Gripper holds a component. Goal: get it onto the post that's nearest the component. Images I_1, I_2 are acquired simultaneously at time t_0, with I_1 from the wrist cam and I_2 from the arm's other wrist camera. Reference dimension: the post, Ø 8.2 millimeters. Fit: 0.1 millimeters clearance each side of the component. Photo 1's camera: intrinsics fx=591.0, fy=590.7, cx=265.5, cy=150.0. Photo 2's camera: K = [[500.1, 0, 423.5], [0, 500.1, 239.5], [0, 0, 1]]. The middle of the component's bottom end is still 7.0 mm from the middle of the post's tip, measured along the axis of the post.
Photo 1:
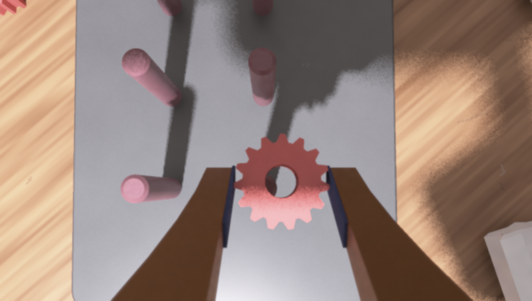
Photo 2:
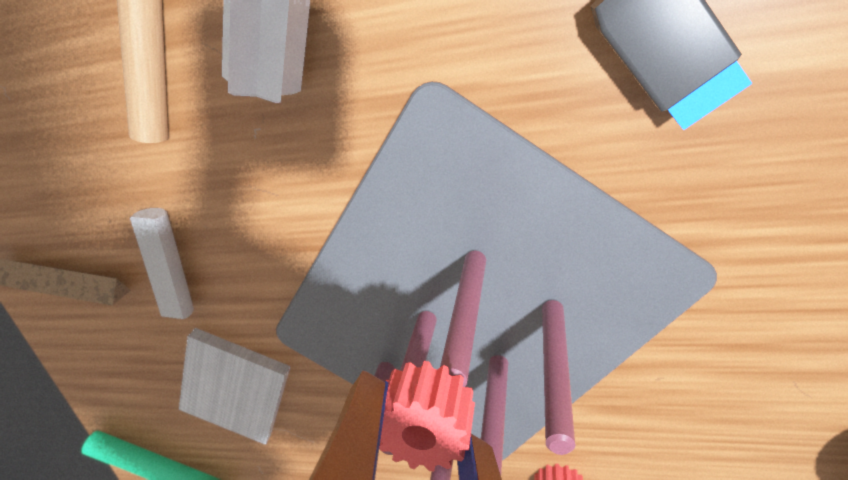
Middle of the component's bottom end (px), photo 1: (280, 182)
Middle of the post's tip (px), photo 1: (262, 188)
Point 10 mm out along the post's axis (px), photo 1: (262, 188)
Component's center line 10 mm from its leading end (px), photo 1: (281, 181)
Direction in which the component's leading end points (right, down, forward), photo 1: [0.00, 0.06, 1.00]
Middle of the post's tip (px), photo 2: (451, 382)
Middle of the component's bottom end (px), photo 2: (429, 396)
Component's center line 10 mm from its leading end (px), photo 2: (421, 426)
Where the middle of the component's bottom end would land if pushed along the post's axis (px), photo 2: (433, 377)
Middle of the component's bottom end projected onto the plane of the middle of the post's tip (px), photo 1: (279, 182)
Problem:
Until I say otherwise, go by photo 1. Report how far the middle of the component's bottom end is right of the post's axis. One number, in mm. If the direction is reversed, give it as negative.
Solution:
+4.8
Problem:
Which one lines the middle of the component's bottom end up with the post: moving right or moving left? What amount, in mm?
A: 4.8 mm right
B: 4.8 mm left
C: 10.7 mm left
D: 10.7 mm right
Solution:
B
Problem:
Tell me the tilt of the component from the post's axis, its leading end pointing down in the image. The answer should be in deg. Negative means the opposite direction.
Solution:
0
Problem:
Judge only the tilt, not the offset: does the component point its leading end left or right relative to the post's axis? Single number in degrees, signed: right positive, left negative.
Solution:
0
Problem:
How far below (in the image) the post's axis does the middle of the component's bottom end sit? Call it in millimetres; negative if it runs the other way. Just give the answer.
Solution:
-1.7
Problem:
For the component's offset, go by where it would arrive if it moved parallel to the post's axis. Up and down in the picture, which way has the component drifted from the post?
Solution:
Up
